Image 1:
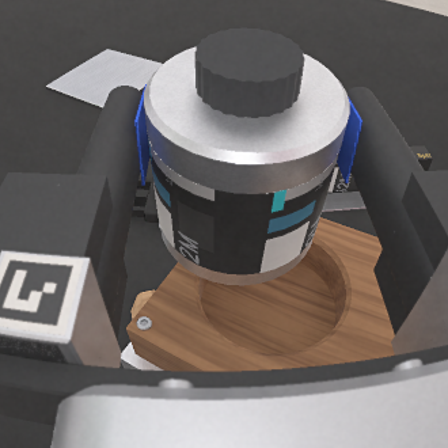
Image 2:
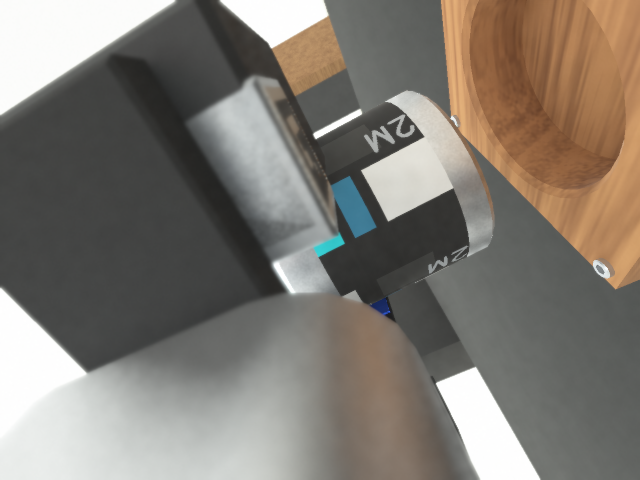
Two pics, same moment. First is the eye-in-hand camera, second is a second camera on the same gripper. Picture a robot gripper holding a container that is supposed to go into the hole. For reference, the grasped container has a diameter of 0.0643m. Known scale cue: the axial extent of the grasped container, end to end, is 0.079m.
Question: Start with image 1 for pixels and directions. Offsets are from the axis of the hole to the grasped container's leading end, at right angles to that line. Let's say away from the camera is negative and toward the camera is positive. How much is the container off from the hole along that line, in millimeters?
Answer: -13 mm
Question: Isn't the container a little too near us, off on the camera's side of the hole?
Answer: No
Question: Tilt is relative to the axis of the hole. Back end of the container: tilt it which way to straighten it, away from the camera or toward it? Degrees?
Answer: Away from the camera, 4°
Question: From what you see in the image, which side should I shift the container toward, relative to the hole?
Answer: The right
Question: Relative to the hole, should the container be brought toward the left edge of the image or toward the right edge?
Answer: It should be brought toward the right edge.
